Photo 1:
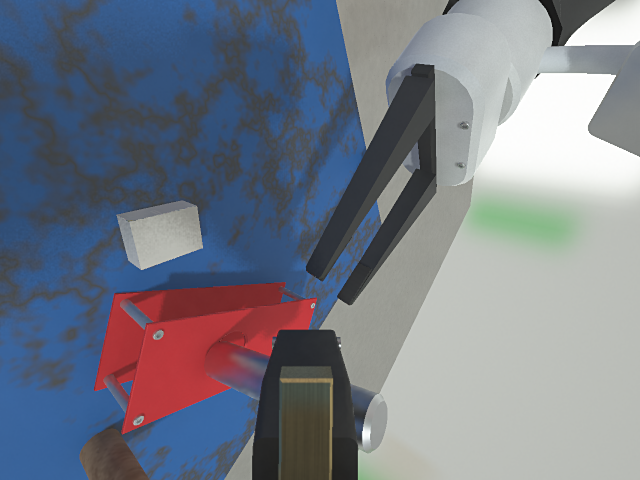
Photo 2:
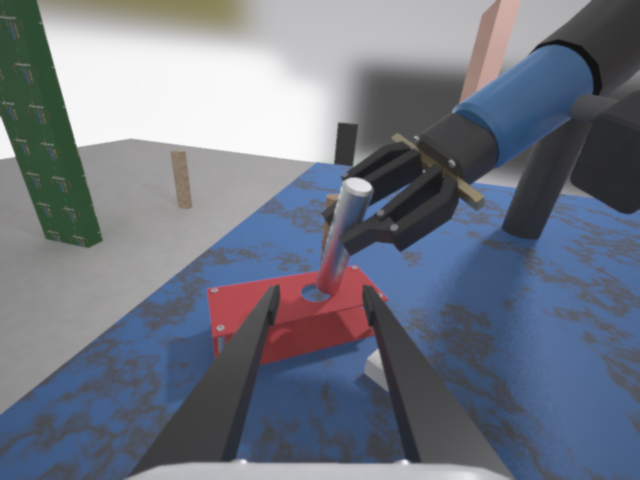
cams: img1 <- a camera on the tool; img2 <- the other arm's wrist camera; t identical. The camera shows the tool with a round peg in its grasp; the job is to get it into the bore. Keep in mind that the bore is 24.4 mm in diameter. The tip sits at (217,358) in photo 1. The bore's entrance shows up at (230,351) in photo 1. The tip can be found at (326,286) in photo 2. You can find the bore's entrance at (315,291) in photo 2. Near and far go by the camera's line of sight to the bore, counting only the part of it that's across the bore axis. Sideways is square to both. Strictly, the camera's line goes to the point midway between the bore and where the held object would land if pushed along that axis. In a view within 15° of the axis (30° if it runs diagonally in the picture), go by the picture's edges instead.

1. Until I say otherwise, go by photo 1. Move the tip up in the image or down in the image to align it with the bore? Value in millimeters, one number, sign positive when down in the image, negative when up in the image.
-7.0
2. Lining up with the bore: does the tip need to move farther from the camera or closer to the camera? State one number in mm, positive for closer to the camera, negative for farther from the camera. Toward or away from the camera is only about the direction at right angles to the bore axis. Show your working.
Photo 1: tip at (217,358), bore at (230,351)
Photo 2: tip at (326,286), bore at (315,291)
Let g be the gap along the axis, d the offset away from photo 1's camera, and s the offset downward in photo 1
s ≈ 7.0 mm
In photo 1 it looks -2.9 mm out along the axis: 0.79 g + 0.62 d - 0.01 s = -2.9
In photo 2 it looks 9.0 mm across the axis (right is positive): -0.97 d + 0.25 s = 9.0
Solving: g = 2.3 mm, d = -7.5 mm
Answer: -7.5
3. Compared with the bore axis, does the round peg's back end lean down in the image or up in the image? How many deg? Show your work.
Tip at (217,358)
50 mm back along its center line: (284,385)
If it were straight, that would be at (281,411)
The difference has a component of 22.0 px up in the image
At about 2.38 px/mm, that's 22.0 / 2.38 = 9.2 mm
Its back end leans asin(9.2 / 50) = 11° that way, so its tip points down in the image
Answer: 11° up
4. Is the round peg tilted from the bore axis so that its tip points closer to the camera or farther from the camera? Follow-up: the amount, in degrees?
10° farther
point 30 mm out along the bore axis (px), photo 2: (318,259)
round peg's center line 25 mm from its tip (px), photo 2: (333,265)
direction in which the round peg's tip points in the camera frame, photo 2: [-0.19, 0.75, 0.63]
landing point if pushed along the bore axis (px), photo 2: (326,288)
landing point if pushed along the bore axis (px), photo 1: (215,356)
